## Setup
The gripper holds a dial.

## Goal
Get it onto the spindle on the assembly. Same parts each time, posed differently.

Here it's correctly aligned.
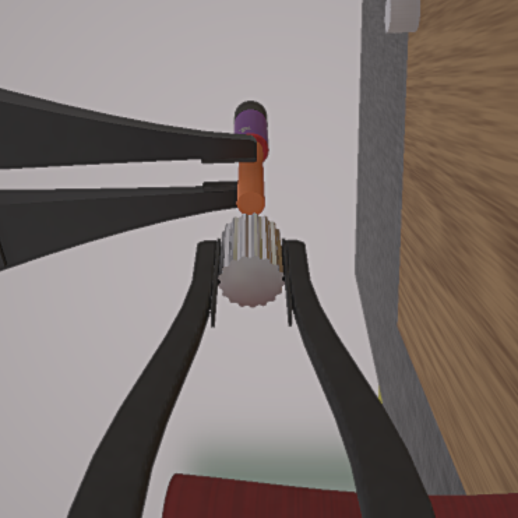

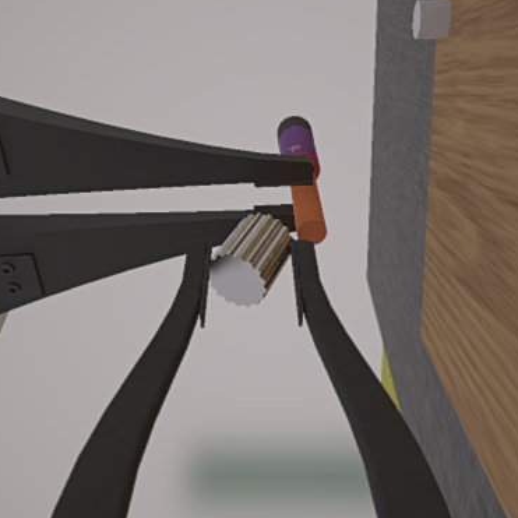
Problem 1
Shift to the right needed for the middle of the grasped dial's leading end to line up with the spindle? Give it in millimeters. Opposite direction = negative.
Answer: 13
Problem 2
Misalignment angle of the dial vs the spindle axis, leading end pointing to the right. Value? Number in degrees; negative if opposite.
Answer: 24
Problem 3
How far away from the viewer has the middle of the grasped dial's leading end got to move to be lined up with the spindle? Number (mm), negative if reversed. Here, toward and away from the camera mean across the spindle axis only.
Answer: 3
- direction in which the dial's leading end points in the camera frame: [0.38, -0.55, 0.74]

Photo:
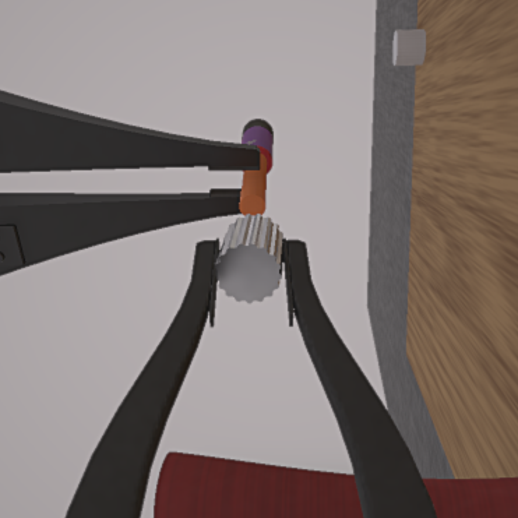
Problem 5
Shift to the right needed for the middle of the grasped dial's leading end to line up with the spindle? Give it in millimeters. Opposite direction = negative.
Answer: -1
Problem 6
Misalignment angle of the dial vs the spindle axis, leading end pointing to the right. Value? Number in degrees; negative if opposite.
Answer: 3
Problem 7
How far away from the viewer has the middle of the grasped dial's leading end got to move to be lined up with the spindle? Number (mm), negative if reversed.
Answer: 4
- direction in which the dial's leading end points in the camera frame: [0.05, -0.42, 0.91]

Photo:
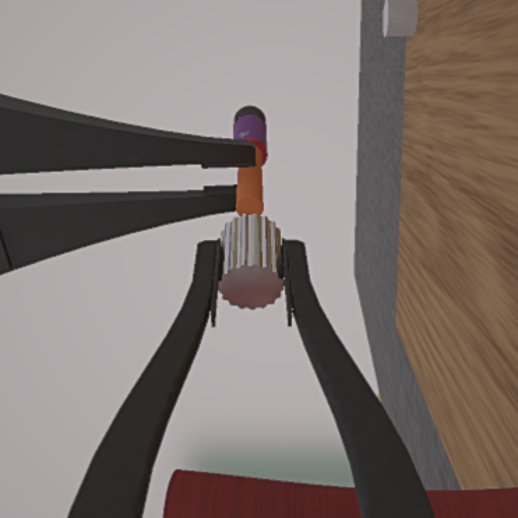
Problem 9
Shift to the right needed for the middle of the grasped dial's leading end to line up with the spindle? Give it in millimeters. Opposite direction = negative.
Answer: 0
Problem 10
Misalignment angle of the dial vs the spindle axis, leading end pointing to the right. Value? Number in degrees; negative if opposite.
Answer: 0
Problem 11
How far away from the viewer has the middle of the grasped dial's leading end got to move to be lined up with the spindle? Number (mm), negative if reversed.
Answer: 4
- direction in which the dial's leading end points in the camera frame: [-0.03, -0.67, 0.75]

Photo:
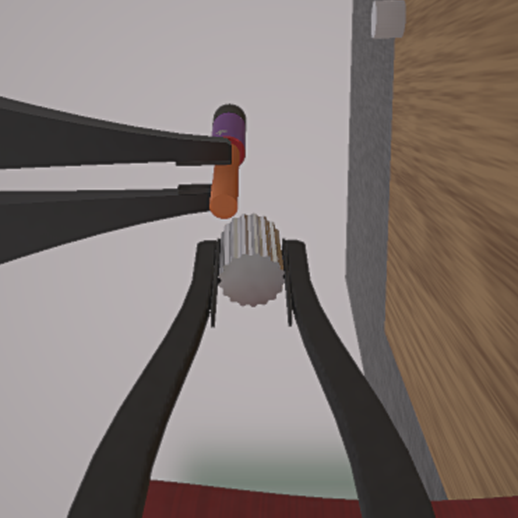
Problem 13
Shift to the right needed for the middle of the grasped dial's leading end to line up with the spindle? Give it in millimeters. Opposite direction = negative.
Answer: -8
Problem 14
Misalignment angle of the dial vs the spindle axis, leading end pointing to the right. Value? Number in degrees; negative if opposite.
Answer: -1
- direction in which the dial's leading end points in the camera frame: [-0.06, -0.54, 0.84]

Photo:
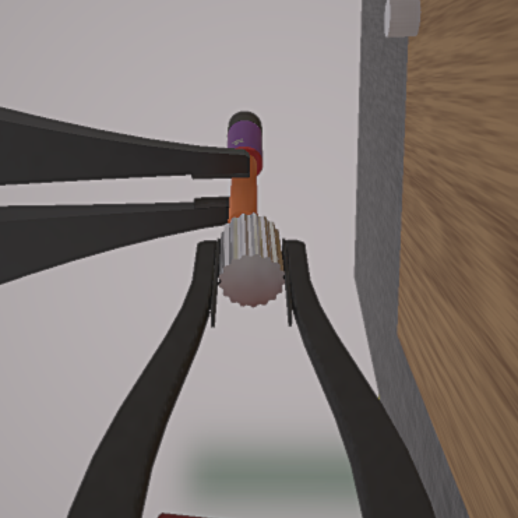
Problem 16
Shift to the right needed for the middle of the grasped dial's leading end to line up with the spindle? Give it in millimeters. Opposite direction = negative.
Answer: -2
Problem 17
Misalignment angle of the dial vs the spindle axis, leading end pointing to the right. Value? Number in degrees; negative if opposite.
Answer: -1
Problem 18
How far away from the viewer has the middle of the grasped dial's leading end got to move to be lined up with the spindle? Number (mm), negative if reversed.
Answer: 1
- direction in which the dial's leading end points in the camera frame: [-0.06, -0.55, 0.83]

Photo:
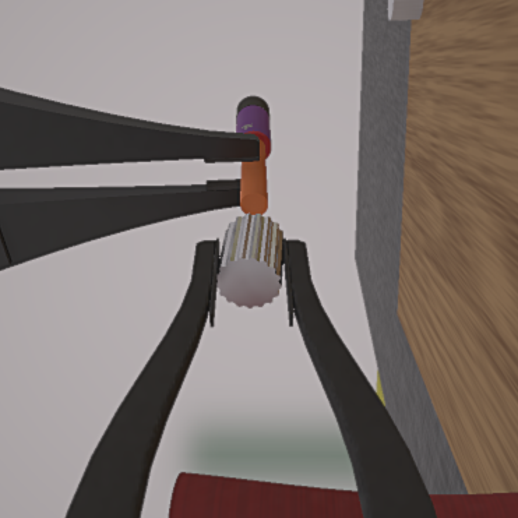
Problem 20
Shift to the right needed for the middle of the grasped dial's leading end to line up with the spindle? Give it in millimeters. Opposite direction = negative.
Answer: 0
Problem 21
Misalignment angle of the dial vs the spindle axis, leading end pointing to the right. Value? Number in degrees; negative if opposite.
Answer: 5
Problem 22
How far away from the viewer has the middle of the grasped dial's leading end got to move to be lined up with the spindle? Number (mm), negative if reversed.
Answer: 1
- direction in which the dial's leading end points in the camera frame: [0.05, -0.59, 0.81]

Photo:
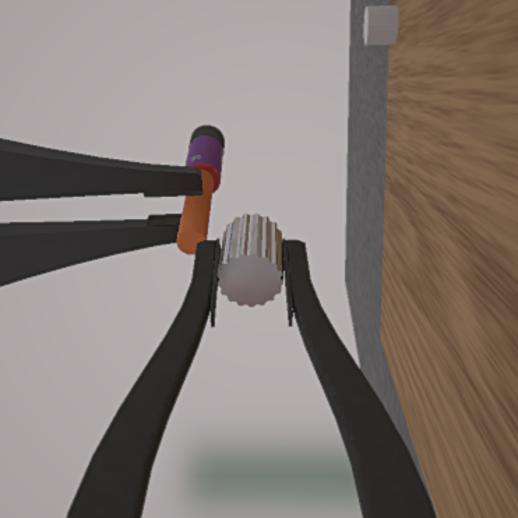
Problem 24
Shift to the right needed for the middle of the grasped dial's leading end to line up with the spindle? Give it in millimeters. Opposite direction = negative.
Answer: -18
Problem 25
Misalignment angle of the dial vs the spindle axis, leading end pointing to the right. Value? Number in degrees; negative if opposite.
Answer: 2
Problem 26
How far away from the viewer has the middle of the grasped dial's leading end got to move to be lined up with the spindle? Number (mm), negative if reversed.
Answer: 7
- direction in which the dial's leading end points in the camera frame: [0.00, -0.54, 0.84]
